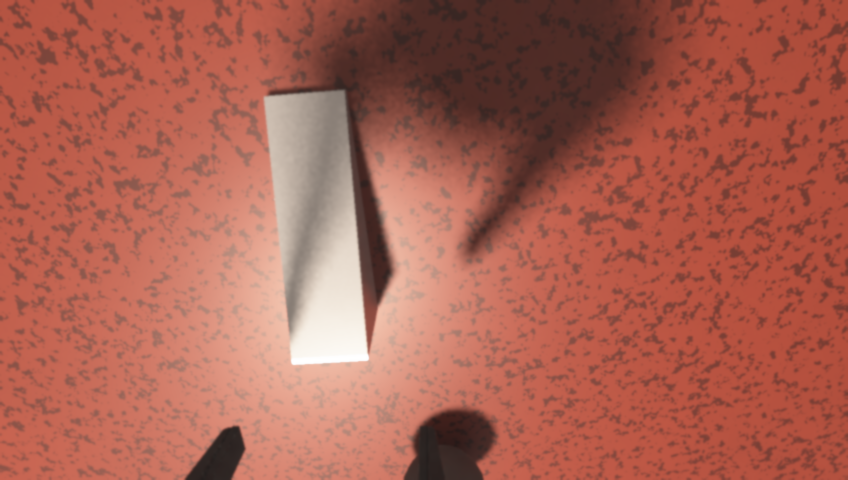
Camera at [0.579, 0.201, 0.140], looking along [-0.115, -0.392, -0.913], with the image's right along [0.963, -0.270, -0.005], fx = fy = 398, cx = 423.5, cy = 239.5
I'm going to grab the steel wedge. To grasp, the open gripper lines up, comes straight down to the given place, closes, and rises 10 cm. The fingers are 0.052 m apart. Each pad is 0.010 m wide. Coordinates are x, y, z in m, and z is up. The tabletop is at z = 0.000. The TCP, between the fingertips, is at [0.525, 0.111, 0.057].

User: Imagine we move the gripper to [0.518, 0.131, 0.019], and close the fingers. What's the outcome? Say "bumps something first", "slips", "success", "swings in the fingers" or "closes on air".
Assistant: success
